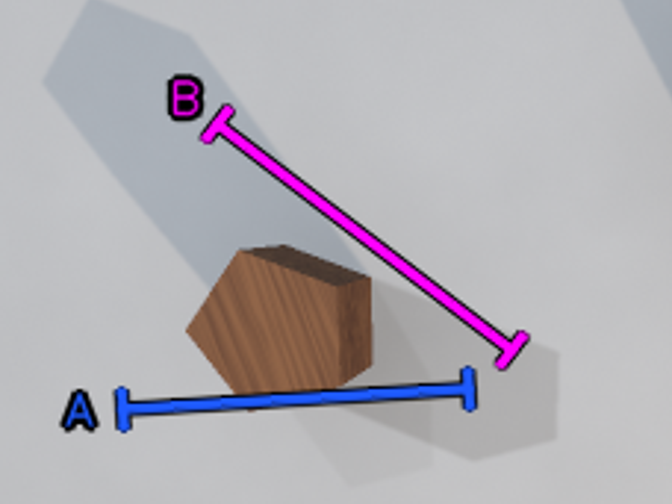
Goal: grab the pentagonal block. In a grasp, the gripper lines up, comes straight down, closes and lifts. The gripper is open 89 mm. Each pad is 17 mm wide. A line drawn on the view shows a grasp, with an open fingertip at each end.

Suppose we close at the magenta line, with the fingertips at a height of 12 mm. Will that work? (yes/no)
no
